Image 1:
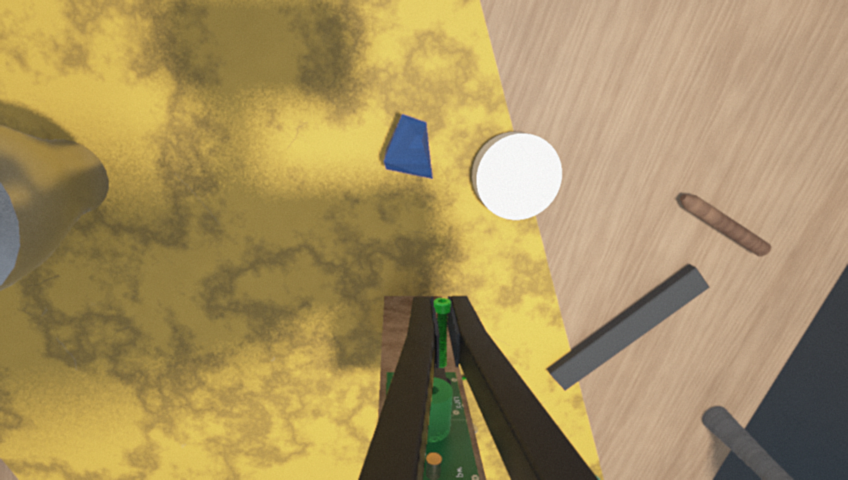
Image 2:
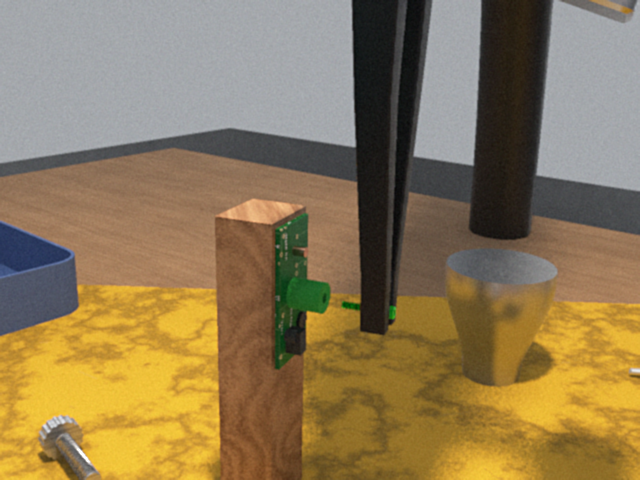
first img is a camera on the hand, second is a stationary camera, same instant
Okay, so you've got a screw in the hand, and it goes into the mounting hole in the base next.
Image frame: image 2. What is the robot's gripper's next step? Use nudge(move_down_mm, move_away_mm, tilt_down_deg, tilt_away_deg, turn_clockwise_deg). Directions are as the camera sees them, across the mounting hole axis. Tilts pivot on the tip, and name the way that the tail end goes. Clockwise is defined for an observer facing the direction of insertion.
nudge(-1.1, 2.3, 1, -2, 0)

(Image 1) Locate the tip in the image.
(441,364)

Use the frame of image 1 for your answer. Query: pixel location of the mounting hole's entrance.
(431,390)

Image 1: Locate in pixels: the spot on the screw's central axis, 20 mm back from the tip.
(442,303)

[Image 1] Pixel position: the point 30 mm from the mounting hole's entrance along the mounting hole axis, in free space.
(436,298)

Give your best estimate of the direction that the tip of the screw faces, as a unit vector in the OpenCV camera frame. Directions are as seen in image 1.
[0.01, 0.95, 0.31]

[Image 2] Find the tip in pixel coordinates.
(342,304)

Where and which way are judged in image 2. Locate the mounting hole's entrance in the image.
(324,298)

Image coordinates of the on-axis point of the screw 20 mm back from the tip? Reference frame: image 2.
(393,312)

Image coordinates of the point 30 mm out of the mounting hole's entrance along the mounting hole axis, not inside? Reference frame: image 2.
(397,311)

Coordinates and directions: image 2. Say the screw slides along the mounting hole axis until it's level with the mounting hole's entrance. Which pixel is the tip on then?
(321,300)

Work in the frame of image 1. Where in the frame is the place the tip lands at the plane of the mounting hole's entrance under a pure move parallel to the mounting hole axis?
(440,389)

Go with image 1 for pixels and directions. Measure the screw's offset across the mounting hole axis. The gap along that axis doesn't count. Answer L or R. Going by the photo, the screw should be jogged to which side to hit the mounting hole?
L

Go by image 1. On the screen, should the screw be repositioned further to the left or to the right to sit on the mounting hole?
It should be repositioned further to the left.
